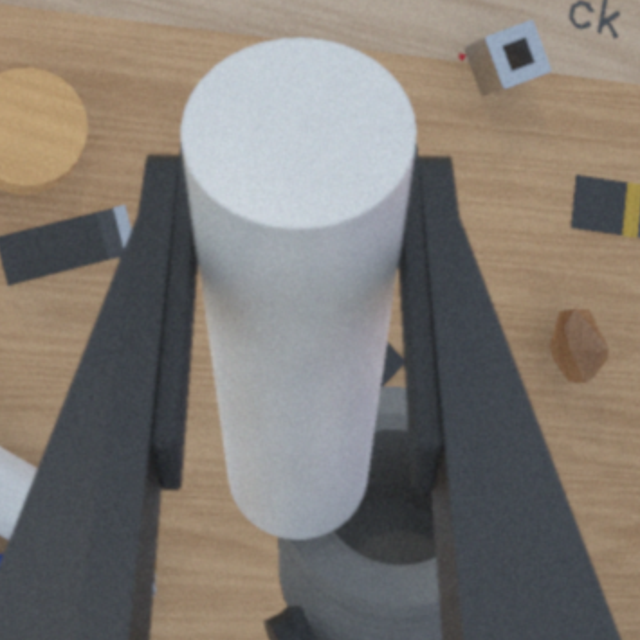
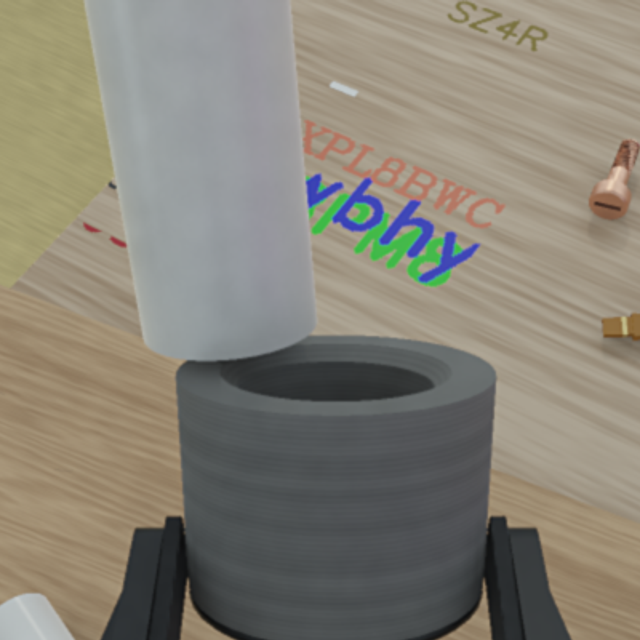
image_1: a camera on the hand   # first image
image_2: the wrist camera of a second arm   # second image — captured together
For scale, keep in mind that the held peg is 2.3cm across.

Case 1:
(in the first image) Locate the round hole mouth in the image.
(397, 489)
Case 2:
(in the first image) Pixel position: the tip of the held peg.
(297, 470)
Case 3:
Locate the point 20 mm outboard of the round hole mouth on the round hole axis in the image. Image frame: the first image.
(405, 427)
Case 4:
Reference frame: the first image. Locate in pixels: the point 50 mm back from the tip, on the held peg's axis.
(298, 337)
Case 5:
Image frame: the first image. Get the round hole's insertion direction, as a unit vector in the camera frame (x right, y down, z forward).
[0.01, 0.65, 0.76]
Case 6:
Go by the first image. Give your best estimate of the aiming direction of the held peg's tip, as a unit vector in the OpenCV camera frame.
[0.01, 0.53, 0.85]
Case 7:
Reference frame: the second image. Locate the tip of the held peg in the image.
(230, 327)
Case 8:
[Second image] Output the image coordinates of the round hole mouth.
(335, 369)
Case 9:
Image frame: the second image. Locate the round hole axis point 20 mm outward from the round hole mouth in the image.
(335, 202)
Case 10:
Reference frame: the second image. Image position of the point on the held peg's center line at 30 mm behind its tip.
(198, 81)
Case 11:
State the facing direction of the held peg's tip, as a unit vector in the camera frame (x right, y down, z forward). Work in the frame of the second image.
[0.07, 0.84, 0.54]
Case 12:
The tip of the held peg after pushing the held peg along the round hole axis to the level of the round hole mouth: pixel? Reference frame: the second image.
(231, 352)
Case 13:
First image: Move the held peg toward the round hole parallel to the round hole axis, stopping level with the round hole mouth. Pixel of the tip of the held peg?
(297, 480)
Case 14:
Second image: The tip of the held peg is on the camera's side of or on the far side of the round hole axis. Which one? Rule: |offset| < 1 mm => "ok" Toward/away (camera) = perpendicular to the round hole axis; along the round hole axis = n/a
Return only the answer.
far side
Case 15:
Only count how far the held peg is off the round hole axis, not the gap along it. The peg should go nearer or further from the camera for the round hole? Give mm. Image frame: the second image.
Nearer, 10 mm.
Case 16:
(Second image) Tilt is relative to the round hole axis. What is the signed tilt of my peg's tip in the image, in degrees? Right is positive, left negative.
5°
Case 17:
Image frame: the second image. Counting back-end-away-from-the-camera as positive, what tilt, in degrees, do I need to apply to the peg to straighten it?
7 degrees
